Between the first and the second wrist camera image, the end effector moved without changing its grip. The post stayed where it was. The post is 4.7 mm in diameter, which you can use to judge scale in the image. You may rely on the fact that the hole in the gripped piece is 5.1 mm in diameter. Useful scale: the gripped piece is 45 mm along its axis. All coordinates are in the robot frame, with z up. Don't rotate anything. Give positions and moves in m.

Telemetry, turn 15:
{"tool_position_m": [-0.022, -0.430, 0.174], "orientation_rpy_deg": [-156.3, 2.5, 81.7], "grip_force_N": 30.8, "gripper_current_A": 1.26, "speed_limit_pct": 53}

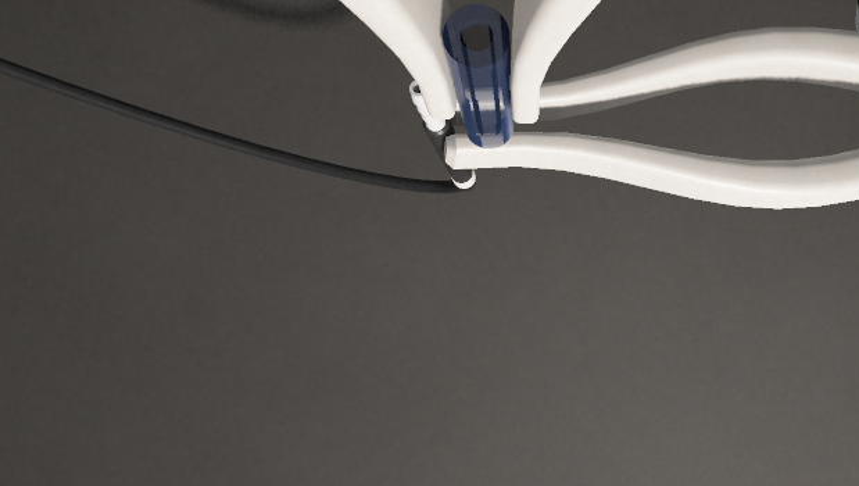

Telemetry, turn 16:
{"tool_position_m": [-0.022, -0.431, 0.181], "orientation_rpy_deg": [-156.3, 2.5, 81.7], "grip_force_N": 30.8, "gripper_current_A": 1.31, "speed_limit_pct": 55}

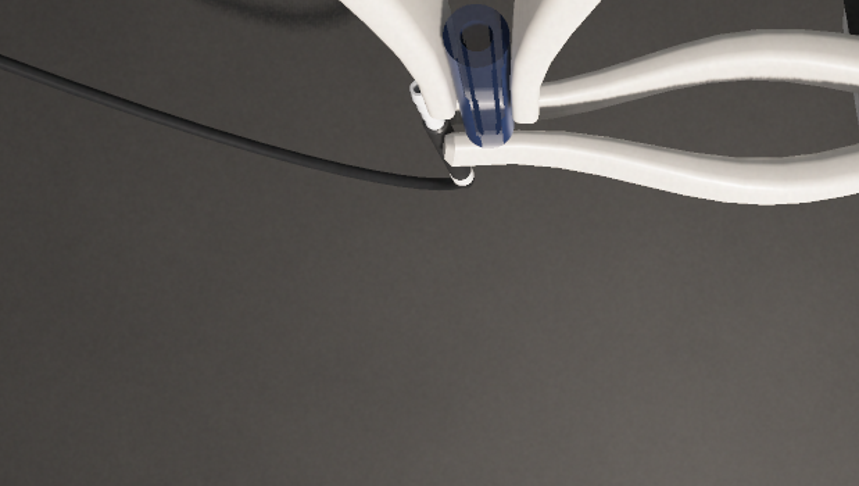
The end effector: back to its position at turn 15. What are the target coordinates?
[-0.022, -0.430, 0.174]
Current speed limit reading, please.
55%
